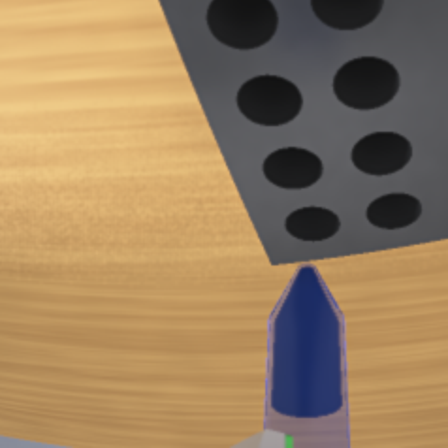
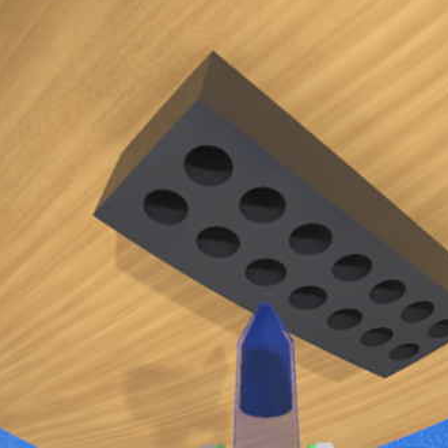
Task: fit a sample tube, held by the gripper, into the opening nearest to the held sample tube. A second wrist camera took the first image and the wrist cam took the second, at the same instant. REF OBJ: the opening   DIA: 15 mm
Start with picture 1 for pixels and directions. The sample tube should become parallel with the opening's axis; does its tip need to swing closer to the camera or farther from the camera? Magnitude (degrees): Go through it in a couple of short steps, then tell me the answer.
Tip at [306, 267]
30 mm back along its center line: [306, 401]
If it were straight, that would be at [305, 402]
The difference has a component of 0.7 px closer to the camera
At about 2.2 px/mm, that's 0.7 / 2.2 = 0.3 mm
Its tail end leans asin(0.3 / 30) = 1° that way, so its tip points farther from the camera
So: closer, 1°
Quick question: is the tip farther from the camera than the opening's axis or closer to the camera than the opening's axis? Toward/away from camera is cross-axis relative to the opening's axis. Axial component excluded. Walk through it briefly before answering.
Picture 1: tip at [306, 267], opening at [292, 168]
Picture 2: tip at [265, 305], opening at [262, 205]
Let g be the gap along the axis, d the offset away from picture 1's camera, and s the offset to the right in picture 1
s ≈ 3.5 mm
In picture 1 it looks 20.1 mm out along the axis: 0.71 g + 0.7 d - 0.01 s = 20.1
In picture 2 it looks 27.4 mm out along the axis: 0.63 g - 0.66 d + 0.42 s = 27.4
Solving: g = 34.6 mm, d = -6.3 mm
So: closer
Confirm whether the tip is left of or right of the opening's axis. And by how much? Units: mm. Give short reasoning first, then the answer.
Tip at [306, 267], opening at [292, 168]
Gap along the axis ≈ 34.7 mm
Pushed straight in, it lands at [307, 150]
Its miss has a component of 14.4 px right
Scale that way ≈ 4.11 px/mm
Offset = 14.4 / 4.11 = 3.5 mm
So: right, 3.5 mm
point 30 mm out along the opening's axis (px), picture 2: [263, 275]
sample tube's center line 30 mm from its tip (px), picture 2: [266, 405]
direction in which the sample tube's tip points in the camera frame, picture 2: [0.00, -0.48, 0.88]
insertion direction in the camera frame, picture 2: [0.00, -0.47, 0.88]
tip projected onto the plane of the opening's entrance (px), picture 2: [264, 222]
